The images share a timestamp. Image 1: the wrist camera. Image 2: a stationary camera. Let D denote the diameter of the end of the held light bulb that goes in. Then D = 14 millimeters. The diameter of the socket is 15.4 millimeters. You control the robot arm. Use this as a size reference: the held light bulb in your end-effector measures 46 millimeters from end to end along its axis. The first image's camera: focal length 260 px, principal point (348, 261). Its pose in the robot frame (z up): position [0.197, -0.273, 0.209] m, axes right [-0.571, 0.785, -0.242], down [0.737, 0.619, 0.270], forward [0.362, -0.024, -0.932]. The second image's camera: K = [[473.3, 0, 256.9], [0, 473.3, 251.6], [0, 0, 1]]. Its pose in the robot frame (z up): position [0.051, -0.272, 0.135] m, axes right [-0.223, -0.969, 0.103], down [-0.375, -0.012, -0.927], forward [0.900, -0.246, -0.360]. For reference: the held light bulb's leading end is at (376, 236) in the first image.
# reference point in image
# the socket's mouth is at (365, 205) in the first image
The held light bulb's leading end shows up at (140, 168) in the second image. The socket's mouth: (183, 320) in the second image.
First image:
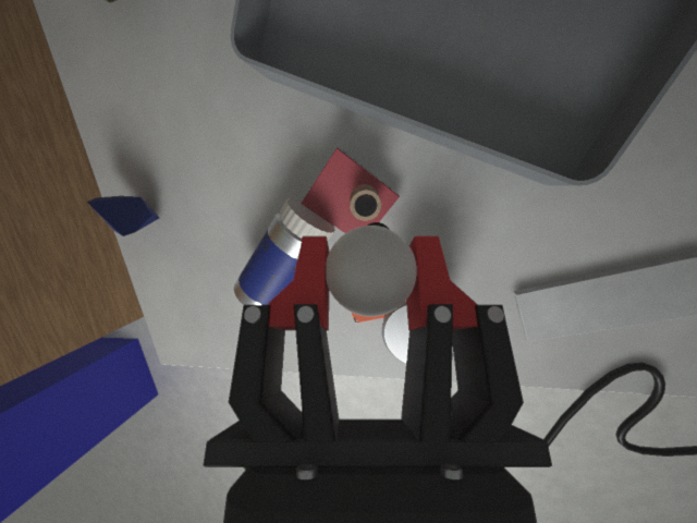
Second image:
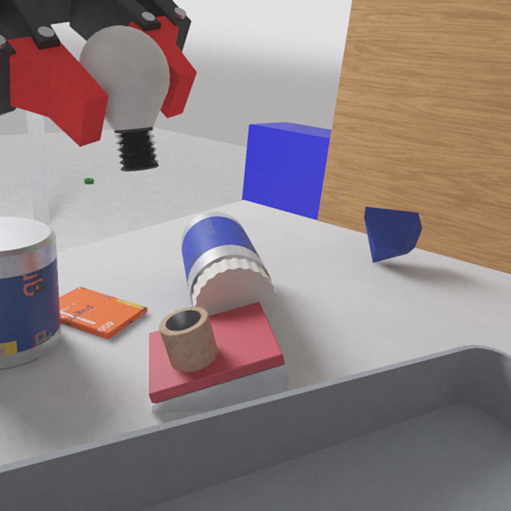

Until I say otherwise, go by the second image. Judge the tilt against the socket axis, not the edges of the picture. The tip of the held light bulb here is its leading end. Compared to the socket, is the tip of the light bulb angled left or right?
Left.
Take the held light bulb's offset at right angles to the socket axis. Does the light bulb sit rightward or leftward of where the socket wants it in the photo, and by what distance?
Rightward, 2 mm
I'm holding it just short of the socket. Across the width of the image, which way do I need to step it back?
To the left.
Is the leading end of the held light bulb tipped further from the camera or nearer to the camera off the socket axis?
Nearer
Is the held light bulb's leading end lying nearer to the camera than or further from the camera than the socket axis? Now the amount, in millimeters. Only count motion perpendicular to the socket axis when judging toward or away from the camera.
Nearer, 3 mm
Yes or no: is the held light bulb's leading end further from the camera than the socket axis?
No
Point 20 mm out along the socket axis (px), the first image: (367, 214)
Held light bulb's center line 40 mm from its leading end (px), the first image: (367, 284)
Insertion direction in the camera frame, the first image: [0.00, -0.45, 0.89]
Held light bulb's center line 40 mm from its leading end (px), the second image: (120, 47)
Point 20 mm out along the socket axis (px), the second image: (170, 278)
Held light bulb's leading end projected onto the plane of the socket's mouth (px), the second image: (188, 322)
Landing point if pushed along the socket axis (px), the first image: (366, 200)
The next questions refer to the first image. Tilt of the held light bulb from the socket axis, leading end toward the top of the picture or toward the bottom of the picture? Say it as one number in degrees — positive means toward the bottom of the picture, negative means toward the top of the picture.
0
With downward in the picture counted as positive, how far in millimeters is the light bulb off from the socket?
-4 mm
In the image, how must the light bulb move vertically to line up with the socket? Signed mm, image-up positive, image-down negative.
-4 mm
